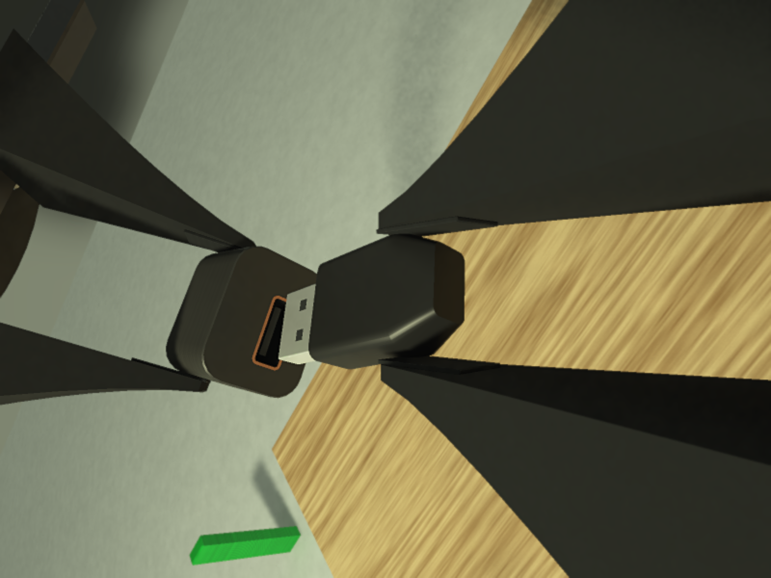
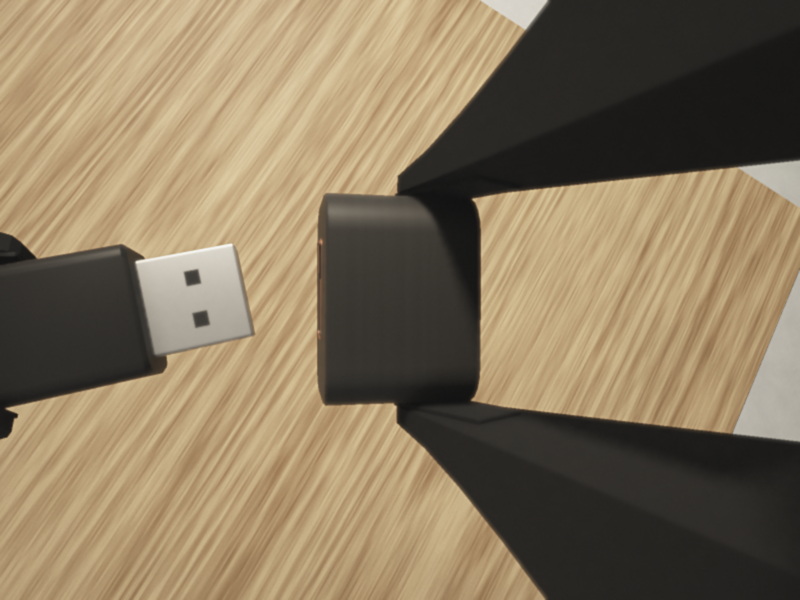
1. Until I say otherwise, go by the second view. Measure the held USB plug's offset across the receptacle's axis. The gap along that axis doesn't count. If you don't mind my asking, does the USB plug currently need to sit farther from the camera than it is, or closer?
farther

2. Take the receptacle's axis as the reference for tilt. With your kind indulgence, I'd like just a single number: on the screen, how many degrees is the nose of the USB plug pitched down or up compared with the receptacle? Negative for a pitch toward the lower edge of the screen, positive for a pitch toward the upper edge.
+12°

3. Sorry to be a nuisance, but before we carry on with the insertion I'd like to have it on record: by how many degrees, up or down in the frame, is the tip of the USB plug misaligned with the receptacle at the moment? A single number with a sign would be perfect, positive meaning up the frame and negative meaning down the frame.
+12°
